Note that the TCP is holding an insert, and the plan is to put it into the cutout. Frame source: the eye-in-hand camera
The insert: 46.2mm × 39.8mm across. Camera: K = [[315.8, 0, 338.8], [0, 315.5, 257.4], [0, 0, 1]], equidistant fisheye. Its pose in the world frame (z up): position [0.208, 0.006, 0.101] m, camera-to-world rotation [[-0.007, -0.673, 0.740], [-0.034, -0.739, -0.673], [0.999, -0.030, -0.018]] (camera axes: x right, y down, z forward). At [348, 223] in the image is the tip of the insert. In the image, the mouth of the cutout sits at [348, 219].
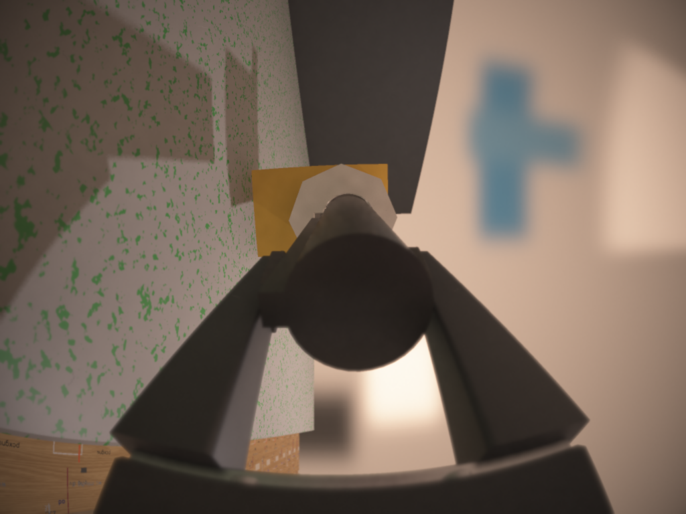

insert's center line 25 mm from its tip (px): [349, 229]
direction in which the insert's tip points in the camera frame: [0.01, -0.25, 0.97]
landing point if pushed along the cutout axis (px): [348, 219]

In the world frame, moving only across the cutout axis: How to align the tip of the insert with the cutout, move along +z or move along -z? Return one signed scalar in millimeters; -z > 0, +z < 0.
-0.1

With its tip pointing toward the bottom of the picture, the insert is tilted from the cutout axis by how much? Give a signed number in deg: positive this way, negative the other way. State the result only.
0.0

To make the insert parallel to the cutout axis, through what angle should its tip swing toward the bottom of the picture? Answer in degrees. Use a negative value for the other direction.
0.0

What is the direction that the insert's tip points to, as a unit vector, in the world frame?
[0.89, -0.46, 0.00]

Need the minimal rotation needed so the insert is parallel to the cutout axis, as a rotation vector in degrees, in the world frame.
[0, 0, 0]

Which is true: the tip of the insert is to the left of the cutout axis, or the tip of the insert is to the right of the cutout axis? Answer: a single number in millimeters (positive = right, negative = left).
0.0

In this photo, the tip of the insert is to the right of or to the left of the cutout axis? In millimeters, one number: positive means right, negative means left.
0.0
